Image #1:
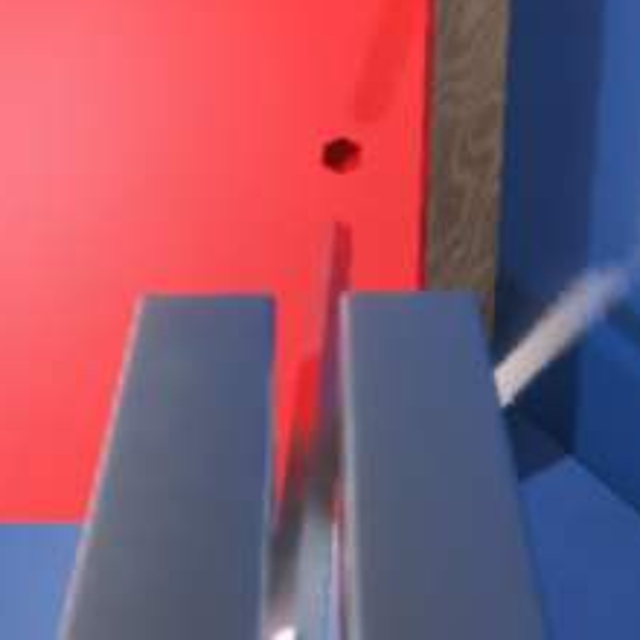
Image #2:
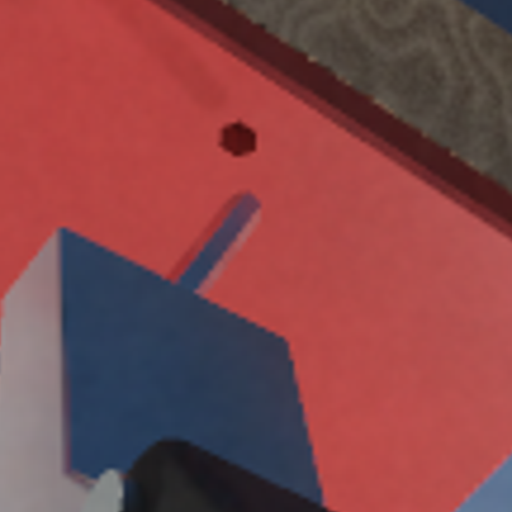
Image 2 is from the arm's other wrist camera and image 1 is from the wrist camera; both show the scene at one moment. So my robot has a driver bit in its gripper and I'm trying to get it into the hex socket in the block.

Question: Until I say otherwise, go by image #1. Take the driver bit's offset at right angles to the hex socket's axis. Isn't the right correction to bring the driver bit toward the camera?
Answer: Yes
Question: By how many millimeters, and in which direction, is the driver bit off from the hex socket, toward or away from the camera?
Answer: 2.0 mm away from the camera
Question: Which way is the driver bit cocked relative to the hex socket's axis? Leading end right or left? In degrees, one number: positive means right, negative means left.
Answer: 2
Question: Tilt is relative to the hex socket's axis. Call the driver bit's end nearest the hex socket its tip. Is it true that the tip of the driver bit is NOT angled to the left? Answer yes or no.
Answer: yes
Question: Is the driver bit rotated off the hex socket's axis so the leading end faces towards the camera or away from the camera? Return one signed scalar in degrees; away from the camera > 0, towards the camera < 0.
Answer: 20
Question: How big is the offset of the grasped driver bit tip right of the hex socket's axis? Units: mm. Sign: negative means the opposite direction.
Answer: -0.6
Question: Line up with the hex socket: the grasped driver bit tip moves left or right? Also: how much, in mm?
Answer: right, 0.6 mm
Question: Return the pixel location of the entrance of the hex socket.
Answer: (341, 155)
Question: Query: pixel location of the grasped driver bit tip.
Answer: (335, 237)
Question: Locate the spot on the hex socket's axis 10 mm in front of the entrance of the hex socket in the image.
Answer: (341, 231)
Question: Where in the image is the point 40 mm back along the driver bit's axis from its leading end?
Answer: (308, 504)
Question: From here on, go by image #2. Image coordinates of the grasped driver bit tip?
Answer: (246, 206)
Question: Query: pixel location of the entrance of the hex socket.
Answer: (238, 139)
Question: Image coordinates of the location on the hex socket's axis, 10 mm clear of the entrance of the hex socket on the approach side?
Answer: (232, 201)
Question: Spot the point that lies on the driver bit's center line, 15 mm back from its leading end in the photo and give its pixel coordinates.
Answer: (187, 283)
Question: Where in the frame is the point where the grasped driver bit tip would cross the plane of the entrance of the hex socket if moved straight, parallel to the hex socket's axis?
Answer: (251, 153)
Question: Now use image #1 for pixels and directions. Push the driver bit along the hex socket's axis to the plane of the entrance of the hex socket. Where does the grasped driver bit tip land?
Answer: (335, 173)
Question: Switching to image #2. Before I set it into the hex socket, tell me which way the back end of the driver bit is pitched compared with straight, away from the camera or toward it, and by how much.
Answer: Toward the camera by 8°
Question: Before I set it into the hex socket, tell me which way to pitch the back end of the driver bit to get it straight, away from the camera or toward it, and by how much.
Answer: Away from the camera by 8°
